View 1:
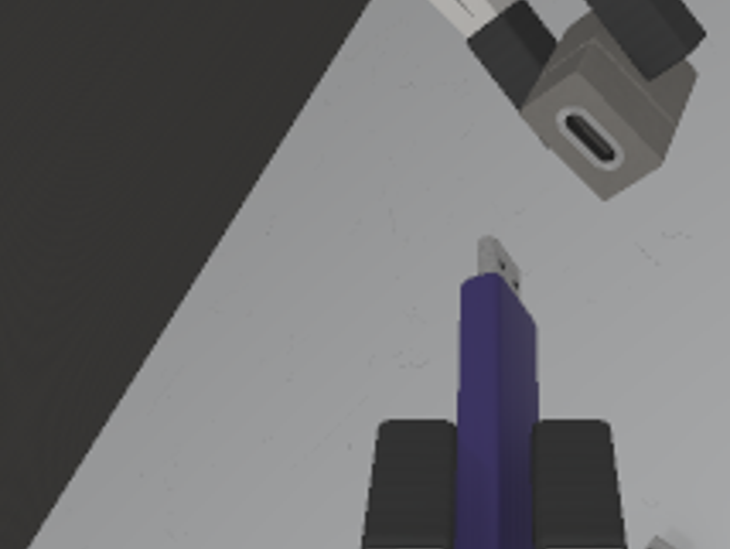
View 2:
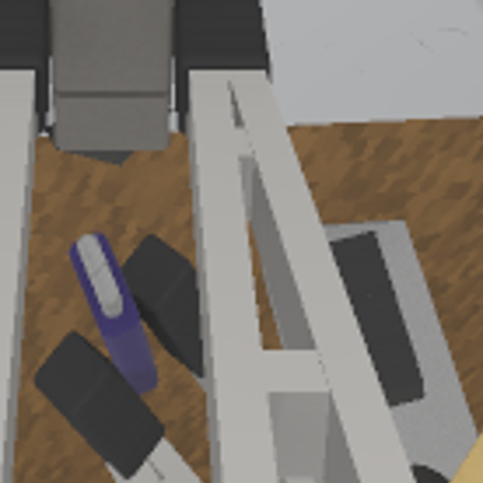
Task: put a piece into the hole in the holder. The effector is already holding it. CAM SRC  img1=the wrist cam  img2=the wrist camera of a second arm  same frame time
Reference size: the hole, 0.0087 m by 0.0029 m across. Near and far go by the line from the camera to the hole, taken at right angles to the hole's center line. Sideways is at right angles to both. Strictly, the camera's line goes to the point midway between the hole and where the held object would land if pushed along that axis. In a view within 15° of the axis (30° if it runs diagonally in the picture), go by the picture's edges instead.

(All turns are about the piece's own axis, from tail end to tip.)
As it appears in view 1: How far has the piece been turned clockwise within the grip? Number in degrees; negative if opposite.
-25

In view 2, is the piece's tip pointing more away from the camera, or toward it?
toward

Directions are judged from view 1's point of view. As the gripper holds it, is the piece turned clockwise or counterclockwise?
counterclockwise

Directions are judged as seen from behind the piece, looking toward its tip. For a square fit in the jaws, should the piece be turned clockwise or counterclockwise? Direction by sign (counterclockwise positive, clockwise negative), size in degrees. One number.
-25

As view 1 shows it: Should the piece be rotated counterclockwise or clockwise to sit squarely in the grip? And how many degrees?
25° clockwise
